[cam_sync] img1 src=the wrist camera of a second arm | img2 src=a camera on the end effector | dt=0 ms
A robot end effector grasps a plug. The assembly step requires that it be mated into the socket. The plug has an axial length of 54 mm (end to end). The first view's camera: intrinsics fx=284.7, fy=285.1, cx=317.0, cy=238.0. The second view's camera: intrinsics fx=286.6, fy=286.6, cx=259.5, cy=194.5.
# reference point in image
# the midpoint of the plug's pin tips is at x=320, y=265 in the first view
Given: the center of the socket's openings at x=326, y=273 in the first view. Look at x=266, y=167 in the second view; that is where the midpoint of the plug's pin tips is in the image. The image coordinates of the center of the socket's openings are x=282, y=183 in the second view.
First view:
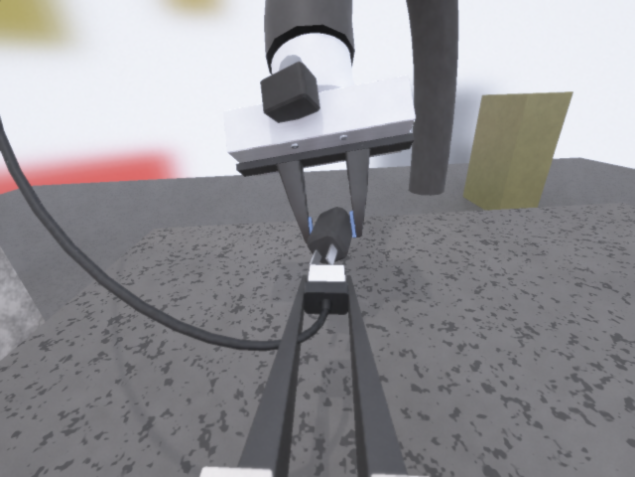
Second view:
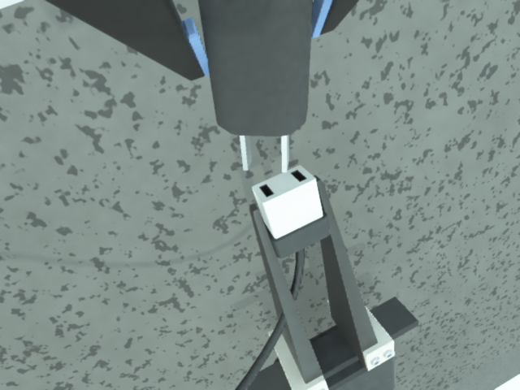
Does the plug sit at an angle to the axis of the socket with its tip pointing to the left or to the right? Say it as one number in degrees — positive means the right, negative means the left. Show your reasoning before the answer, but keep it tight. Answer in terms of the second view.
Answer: Tip at x=266, y=167
30 mm back along its center line: x=261, y=71
If it were straight, that would be at x=237, y=75
The difference has a component of 24.0 px to the right
At about 3.69 px/mm, that's 24.0 / 3.69 = 6.5 mm
Its rear end leans asin(6.5 / 30) = 13° that way, so its tip points to the left
So: -13
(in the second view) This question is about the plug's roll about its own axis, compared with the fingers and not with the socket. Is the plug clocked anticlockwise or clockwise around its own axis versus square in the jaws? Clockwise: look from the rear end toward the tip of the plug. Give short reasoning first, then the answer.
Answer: Across its tip, its midline runs from x=245, y=166 to x=287, y=168
Square in the fingers, that would run from x=245, y=170 to x=286, y=163
So it's rolled about 22° clockwise
So: clockwise
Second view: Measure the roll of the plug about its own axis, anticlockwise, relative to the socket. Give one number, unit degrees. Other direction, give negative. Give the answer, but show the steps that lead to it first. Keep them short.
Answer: Across its tip, its midline runs from x=245, y=166 to x=287, y=168
Matched to the socket, that would run from x=246, y=172 to x=285, y=162
So it's rolled about 31° clockwise
So: -31
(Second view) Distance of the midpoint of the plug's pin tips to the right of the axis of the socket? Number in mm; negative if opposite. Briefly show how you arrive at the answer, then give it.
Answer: Tip at x=266, y=167, socket at x=282, y=183
Gap along the axis ≈ 8.6 mm
Pushed straight in, it lands at x=272, y=187
Its miss has a component of 10.8 px to the left
Scale that way ≈ 2.86 px/mm
Offset = 10.8 / 2.86 = 3.8 mm
So: -3.8
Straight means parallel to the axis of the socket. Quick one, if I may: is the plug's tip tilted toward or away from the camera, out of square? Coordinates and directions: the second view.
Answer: Away
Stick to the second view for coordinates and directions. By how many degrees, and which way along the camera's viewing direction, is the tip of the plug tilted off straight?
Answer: 3° away from the camera
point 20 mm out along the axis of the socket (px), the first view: x=327, y=255
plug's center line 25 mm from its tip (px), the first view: x=329, y=242
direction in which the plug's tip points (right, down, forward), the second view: [0.05, 0.80, 0.60]
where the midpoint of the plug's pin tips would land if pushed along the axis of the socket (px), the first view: x=320, y=273
